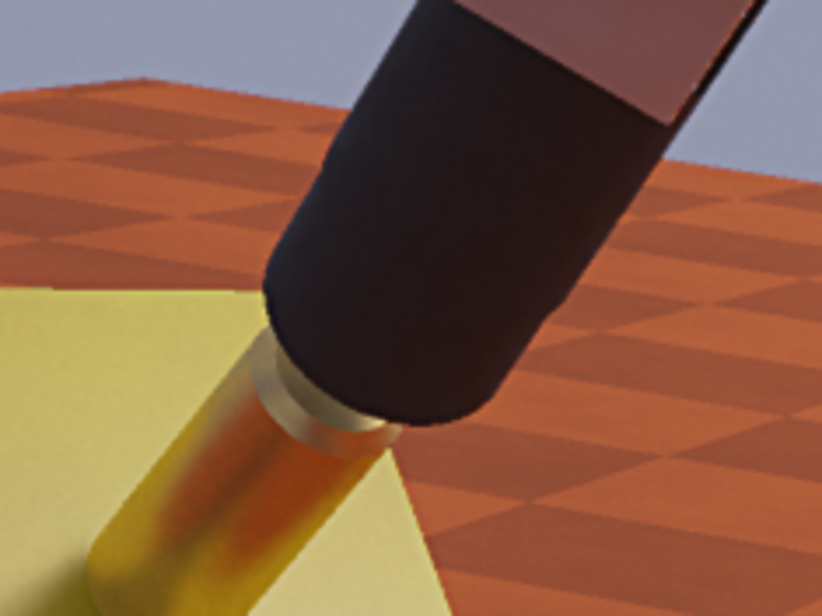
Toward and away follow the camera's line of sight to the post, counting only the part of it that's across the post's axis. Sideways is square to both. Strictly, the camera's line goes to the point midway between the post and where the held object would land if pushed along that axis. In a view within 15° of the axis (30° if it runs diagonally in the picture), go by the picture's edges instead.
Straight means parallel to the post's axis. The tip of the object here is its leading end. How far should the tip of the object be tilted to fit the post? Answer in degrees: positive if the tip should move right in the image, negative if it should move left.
-5°
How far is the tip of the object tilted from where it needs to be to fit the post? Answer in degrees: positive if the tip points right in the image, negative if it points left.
+5°
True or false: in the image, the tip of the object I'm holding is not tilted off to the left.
True
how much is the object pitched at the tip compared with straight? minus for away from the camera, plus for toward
-4°
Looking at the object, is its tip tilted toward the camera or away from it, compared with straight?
away
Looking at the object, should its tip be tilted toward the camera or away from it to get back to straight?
toward
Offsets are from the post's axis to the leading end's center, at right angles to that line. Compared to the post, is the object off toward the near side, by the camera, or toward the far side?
Toward the near side, 1.2 mm.
